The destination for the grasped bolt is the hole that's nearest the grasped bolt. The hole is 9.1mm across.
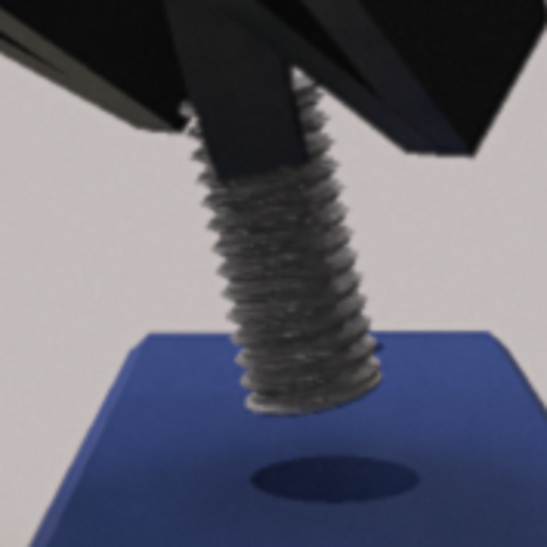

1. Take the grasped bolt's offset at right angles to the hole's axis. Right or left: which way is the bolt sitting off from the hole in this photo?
left
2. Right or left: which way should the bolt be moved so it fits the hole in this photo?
right
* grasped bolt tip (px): [315, 395]
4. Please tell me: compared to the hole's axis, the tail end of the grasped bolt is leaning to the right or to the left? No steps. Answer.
left
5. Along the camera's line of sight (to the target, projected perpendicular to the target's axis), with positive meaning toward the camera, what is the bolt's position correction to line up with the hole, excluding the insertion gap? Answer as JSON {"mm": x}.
{"mm": 5}
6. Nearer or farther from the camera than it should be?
farther
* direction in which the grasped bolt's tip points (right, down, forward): [0.20, 0.95, 0.24]
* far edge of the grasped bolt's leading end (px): [315, 376]
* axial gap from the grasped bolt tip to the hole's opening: 3 mm
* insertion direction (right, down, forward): [0.00, 0.98, 0.19]
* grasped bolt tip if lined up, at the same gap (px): [335, 415]
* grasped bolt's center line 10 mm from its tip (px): [278, 222]
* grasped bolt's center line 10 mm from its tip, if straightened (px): [314, 216]
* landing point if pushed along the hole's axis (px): [315, 454]
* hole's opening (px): [335, 478]
